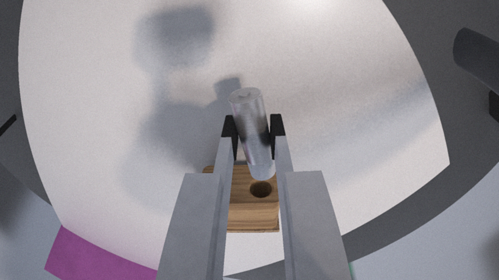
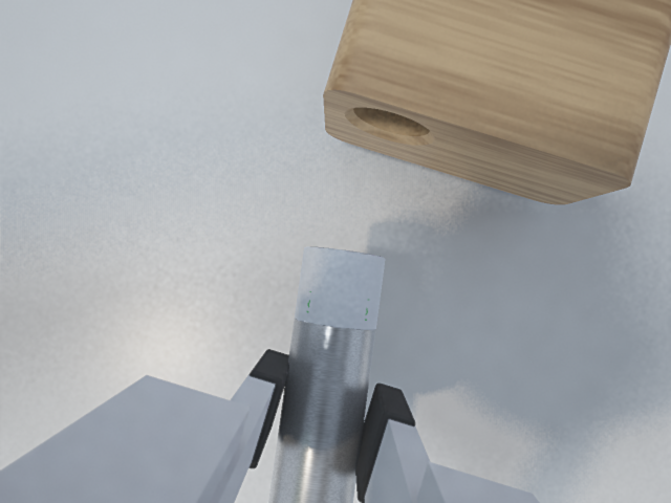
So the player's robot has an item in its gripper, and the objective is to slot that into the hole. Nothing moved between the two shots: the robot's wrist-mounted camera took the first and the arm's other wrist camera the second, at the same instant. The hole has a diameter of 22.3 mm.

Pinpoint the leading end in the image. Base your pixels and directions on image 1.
(263, 170)
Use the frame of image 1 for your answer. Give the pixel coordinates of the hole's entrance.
(260, 187)
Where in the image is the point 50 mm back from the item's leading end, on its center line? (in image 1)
(251, 121)
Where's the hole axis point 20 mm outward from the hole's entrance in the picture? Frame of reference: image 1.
(260, 174)
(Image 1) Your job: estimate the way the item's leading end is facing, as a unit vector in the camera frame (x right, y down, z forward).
[0.19, 0.74, 0.64]
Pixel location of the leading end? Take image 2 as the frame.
(344, 252)
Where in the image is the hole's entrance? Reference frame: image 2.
(389, 127)
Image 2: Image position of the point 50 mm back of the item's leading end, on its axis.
(318, 449)
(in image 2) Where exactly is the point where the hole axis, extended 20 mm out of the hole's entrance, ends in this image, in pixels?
(368, 195)
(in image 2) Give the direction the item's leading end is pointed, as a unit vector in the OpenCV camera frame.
[0.14, -0.99, 0.06]
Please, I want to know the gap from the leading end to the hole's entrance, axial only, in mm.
37.6 mm
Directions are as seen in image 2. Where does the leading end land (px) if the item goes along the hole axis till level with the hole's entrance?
(387, 113)
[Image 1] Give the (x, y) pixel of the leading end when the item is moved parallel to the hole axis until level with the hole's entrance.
(262, 196)
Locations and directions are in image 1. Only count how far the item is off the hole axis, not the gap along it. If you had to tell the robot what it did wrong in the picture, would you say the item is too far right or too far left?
I'd say it's too far right.
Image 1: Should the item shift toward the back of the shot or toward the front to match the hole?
Toward the back
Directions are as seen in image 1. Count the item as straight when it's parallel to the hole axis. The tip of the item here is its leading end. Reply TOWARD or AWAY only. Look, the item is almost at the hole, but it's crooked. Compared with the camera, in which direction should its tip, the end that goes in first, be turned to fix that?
TOWARD
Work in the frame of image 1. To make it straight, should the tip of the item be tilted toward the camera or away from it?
The tip should be tilted 2° toward the camera.
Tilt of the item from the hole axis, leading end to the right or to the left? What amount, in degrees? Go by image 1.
Right, 9 deg
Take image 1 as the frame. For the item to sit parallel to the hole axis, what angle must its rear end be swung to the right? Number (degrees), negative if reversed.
9
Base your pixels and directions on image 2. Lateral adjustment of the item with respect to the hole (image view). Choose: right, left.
Right
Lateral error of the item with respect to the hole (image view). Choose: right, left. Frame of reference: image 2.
Left
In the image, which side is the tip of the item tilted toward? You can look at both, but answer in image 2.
Left
